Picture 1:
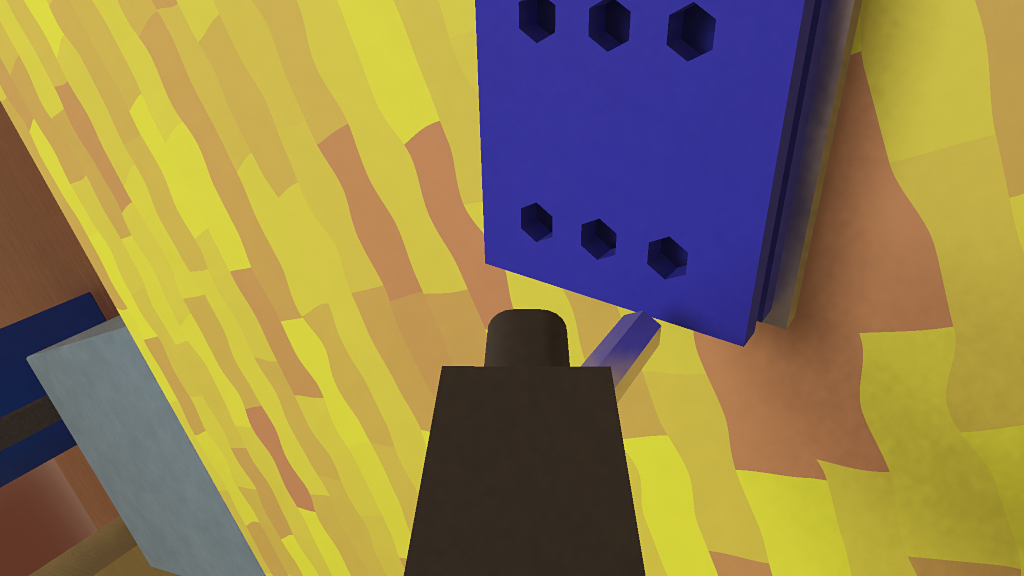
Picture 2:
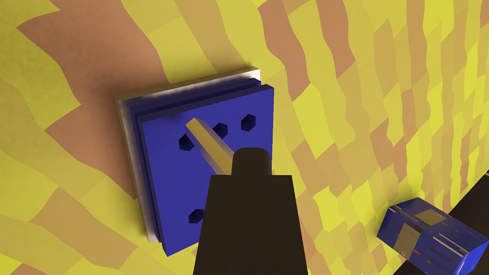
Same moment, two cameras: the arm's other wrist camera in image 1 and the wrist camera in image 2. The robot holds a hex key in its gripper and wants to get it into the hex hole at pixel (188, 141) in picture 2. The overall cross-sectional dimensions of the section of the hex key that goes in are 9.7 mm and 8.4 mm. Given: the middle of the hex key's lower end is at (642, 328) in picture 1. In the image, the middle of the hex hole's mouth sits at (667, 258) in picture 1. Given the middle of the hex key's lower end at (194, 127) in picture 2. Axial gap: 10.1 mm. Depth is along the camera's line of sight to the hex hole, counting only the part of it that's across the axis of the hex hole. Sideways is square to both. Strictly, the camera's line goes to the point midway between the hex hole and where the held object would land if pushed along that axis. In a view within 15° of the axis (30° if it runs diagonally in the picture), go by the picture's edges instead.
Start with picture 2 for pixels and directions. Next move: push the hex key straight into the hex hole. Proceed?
Not yet. Tilt the hex key's back end 4° up in the image and 3° away from the camera, pivoting on its leading end. Move the hex key 6.8 mm down in the image and 10.4 mm away from the camera. Then push it straight in.
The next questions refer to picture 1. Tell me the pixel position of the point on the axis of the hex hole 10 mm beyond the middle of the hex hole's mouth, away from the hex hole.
(646, 277)
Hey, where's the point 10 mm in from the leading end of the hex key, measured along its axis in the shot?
(624, 351)
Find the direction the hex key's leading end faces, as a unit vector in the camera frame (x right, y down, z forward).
[0.50, -0.43, 0.75]
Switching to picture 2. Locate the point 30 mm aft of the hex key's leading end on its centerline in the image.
(224, 161)
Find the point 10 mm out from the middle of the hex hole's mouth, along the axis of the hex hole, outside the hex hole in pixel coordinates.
(197, 151)
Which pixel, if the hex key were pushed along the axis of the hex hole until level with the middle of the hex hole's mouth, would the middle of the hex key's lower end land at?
(184, 118)
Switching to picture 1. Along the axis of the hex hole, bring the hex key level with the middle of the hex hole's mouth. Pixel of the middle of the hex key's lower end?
(662, 308)
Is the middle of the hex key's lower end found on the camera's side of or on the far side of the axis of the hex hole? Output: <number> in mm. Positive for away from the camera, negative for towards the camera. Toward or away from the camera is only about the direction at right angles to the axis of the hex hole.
10.1
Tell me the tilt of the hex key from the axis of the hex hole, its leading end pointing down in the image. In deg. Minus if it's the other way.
-4
